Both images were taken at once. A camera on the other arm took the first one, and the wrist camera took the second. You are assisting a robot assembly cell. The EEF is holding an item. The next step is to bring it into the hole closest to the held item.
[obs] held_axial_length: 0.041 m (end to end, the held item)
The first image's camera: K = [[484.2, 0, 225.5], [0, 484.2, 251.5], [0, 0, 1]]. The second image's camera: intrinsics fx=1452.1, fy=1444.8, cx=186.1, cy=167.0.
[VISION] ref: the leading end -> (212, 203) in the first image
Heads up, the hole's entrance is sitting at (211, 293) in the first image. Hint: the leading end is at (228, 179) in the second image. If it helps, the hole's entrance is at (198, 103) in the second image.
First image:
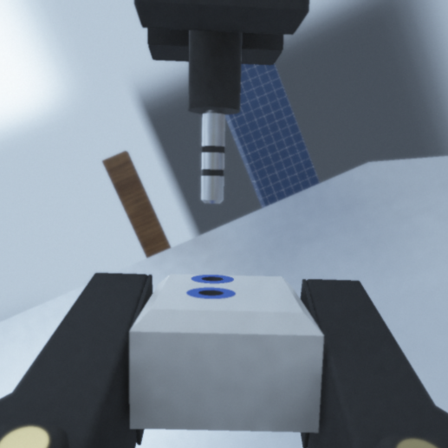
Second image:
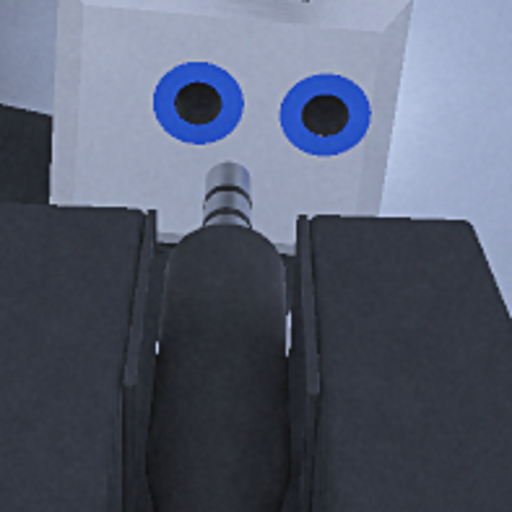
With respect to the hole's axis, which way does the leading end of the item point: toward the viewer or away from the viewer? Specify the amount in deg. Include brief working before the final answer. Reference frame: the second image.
Leading end at (228, 179)
30 mm back along its center line: (219, 419)
If it were straight, that would be at (214, 419)
The difference has a component of 0.1 px toward the viewer
At about 14.25 px/mm, that's 0.1 / 14.25 = 0.0 mm
Its rear end leans asin(0.0 / 30) = 0° that way
Final answer: 0°
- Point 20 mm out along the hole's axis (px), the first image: (213, 162)
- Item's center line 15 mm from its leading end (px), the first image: (214, 104)
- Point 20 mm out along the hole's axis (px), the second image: (185, 217)
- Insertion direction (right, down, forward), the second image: [0.05, -0.45, 0.89]
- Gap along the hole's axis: 13.8 mm
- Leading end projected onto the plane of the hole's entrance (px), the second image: (233, 104)
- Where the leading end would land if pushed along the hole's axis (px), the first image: (210, 288)

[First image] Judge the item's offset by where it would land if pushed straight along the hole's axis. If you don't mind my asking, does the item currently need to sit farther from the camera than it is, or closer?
closer

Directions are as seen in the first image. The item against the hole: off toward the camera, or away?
away
